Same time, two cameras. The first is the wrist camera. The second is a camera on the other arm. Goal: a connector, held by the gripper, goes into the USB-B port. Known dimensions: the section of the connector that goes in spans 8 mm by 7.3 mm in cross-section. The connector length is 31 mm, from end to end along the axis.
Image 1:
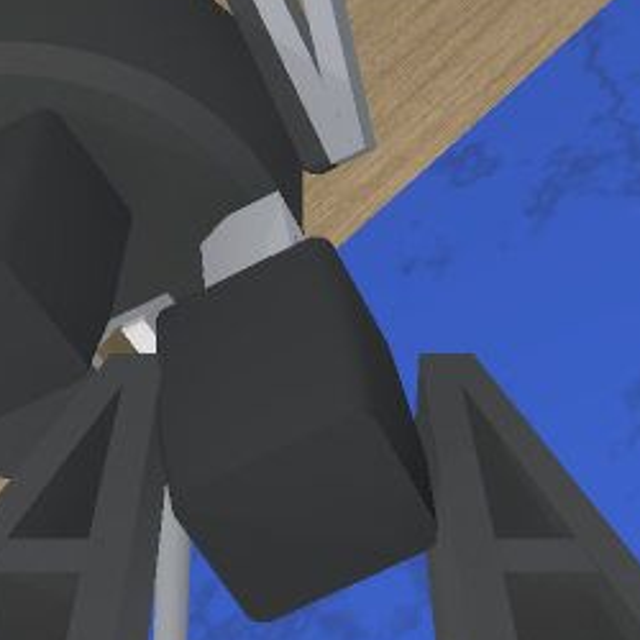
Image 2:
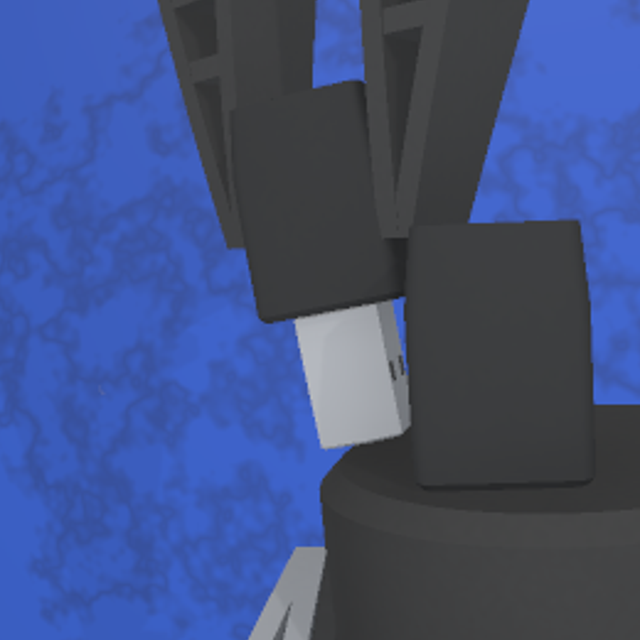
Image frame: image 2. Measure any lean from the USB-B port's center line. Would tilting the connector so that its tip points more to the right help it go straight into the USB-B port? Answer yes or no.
no

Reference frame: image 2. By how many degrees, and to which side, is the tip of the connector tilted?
7.9° to the right

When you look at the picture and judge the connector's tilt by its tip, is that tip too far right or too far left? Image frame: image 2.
The tip is too far right.

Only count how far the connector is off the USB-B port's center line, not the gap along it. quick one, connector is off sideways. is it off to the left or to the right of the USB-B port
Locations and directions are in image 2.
to the left

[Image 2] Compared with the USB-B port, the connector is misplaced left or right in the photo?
Left

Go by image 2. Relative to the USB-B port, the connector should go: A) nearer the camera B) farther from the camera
B

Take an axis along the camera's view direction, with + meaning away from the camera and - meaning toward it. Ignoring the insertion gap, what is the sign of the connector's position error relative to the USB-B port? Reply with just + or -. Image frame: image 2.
-
